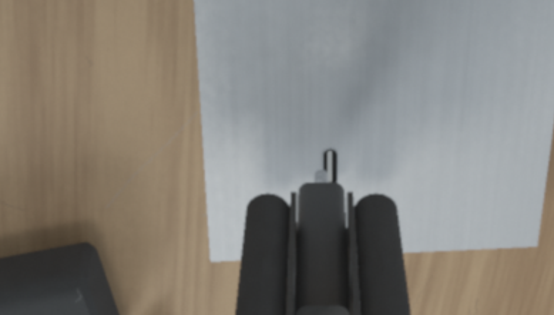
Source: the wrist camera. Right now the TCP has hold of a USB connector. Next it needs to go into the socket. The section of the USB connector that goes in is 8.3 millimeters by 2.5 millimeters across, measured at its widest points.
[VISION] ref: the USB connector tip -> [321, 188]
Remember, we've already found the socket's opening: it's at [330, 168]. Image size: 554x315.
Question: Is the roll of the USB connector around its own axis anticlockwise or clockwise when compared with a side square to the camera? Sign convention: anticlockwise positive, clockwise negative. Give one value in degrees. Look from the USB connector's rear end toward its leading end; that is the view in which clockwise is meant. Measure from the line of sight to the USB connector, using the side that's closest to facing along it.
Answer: -1

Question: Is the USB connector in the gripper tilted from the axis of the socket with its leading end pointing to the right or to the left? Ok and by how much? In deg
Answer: right, 4 degrees

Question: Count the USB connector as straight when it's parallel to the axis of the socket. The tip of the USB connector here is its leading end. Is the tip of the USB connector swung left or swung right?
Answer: It's swung right.

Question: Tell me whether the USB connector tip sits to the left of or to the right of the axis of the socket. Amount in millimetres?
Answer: left, 2.3 mm

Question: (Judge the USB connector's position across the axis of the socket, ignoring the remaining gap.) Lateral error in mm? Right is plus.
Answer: -2.3 mm

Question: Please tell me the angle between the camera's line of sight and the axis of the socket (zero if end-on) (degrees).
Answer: 31 degrees

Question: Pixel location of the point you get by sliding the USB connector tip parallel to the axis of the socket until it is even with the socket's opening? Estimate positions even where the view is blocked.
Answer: [318, 169]

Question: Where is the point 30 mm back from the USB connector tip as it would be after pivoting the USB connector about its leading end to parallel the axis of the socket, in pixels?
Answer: [337, 288]
